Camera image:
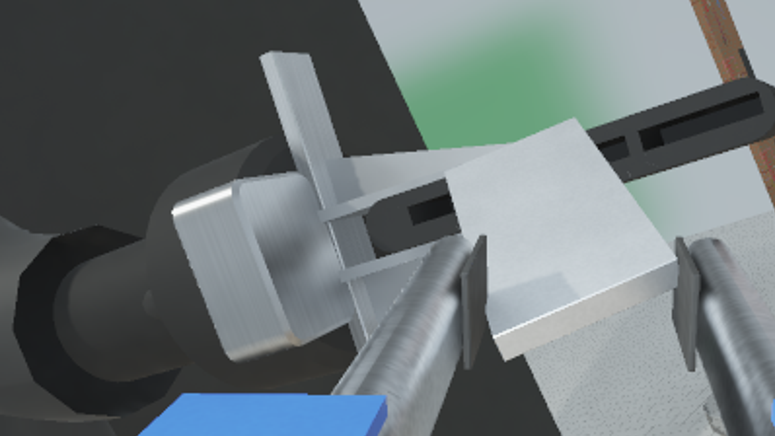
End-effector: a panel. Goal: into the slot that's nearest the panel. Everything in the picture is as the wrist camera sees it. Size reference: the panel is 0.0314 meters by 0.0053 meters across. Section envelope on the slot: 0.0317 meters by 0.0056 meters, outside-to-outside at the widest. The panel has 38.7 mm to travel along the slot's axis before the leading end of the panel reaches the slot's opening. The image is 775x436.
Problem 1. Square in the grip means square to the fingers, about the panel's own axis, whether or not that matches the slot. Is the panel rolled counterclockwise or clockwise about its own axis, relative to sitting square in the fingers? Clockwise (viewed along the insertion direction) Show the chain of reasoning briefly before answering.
Across its tip, its midline runs from (448, 181) to (578, 127)
Square in the fingers, that would run from (443, 160) to (581, 148)
So it's rolled about 19° counterclockwise
Final answer: counterclockwise

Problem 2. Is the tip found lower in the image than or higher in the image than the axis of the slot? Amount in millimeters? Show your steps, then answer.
Tip at (513, 154), slot at (572, 163)
Gap along the axis ≈ 38.7 mm
Pushed straight in, it lands at (568, 149)
Its miss has a component of 14.6 px toward the top of the picture
Scale that way ≈ 3.8 px/mm
Offset = 14.6 / 3.8 = 3.8 mm
Final answer: 3.8 mm higher

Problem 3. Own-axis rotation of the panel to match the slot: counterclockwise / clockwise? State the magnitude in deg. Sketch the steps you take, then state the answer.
Across its tip, its midline runs from (448, 181) to (578, 127)
Matched to the slot, that would run from (448, 181) to (578, 127)
So it's rolled about 0°
Final answer: 0°

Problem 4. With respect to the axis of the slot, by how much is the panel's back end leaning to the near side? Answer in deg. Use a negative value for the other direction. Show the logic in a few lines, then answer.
Tip at (513, 154)
50 mm back along its center line: (565, 259)
If it were straight, that would be at (403, 164)
The difference has a component of 123.6 px to the near side
At about 5.33 px/mm, that's 123.6 / 5.33 = 23.2 mm
Its back end leans asin(23.2 / 50) = 28° that way, so its tip points to the far side
Final answer: 28

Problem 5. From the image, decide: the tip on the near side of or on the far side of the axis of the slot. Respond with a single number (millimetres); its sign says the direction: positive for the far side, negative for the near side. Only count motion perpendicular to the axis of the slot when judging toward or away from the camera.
0.7

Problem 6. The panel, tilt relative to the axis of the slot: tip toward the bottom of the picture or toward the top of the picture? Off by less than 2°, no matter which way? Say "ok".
up

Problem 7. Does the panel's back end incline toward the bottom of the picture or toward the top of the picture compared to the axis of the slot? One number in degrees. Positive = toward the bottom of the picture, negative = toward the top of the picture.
23

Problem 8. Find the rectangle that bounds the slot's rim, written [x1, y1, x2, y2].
[516, 135, 630, 190]

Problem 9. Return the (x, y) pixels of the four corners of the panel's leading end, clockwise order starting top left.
(444, 171), (574, 116), (581, 137), (453, 191)

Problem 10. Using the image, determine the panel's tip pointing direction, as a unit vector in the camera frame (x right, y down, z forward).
[-0.24, -0.50, 0.83]
